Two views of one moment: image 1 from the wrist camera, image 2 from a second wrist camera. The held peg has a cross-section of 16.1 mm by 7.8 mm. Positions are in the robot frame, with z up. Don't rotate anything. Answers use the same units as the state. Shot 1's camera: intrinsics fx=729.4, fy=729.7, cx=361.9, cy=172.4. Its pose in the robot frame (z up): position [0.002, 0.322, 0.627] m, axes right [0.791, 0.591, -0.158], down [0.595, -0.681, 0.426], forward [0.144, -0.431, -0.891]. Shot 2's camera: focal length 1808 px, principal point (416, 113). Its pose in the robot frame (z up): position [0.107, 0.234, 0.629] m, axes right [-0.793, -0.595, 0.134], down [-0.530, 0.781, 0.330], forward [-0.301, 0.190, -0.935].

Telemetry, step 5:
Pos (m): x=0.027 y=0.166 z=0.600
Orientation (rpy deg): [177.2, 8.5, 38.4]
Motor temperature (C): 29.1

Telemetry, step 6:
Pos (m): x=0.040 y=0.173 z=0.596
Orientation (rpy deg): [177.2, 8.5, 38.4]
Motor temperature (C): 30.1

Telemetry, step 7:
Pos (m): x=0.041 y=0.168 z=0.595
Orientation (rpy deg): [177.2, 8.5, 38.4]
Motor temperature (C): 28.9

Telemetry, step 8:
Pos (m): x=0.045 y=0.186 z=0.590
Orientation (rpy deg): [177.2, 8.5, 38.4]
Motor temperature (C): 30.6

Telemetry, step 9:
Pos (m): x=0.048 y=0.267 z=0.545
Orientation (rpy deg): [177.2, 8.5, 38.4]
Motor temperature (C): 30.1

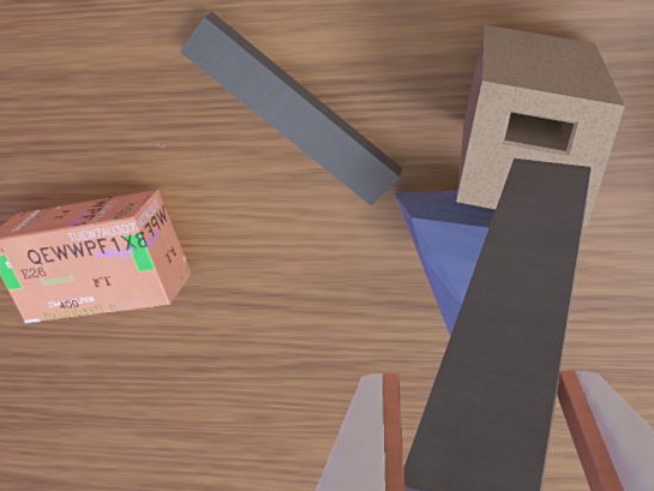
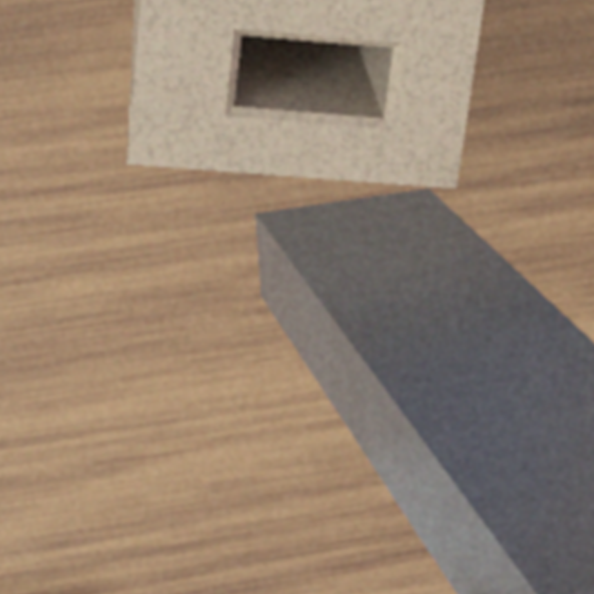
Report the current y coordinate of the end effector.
0.267
